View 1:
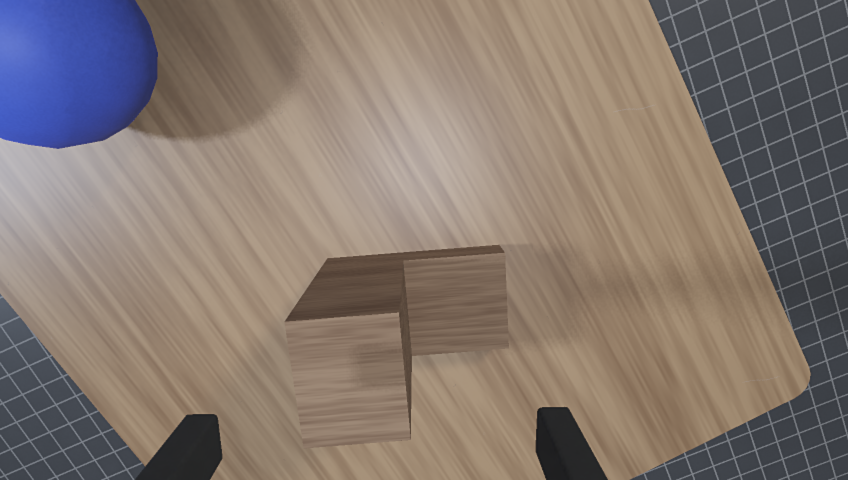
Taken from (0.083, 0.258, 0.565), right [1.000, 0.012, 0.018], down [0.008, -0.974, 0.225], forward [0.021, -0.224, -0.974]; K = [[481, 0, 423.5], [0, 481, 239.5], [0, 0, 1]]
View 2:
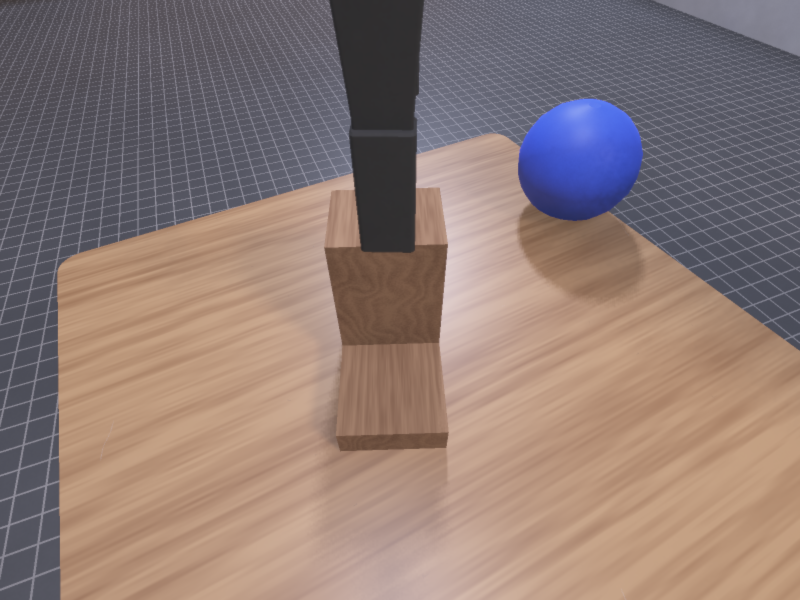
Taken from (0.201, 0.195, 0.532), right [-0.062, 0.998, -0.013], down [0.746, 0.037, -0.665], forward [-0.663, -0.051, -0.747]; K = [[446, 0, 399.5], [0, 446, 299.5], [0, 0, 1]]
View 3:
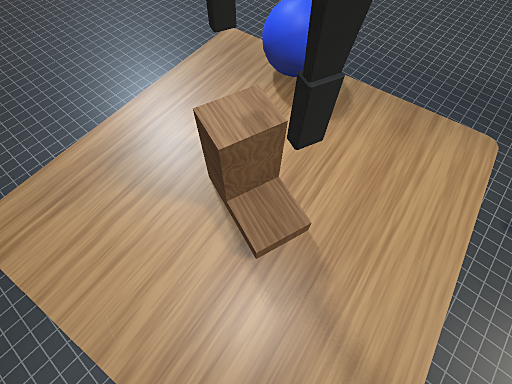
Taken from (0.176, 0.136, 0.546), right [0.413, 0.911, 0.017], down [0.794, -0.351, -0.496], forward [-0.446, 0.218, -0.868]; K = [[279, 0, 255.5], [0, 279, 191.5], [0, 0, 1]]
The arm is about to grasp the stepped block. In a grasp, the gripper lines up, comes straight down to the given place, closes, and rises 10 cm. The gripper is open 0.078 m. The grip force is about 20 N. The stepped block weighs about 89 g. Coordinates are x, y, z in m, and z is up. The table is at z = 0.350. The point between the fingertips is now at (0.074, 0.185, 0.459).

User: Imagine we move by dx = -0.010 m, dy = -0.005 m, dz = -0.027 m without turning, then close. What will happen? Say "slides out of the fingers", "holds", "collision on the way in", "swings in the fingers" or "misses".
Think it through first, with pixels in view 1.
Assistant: Open fingertips: (224, 396) and (480, 391)
Their height above the table: 0.082 m
Way in: clear.
Between the pads: nothing. They close 0.007 m short of it.
Answer: misses

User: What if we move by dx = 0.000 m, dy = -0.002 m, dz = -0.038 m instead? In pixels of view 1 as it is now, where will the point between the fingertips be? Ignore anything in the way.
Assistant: (387, 366)
